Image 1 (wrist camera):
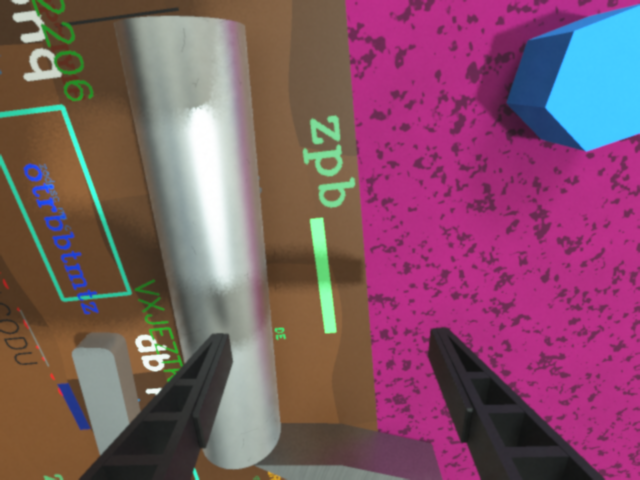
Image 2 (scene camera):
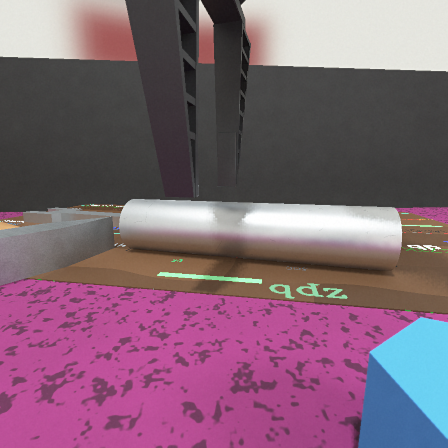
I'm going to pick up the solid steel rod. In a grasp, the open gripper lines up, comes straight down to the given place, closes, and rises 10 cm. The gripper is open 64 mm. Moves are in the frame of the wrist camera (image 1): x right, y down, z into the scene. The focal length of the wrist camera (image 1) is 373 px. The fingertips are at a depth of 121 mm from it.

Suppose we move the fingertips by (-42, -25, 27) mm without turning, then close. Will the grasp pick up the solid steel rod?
Yes

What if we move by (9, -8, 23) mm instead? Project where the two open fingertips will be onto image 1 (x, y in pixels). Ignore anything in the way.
(270, 308) and (435, 304)

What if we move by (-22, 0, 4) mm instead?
(168, 343) and (358, 338)

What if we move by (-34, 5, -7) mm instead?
(114, 369) and (322, 364)
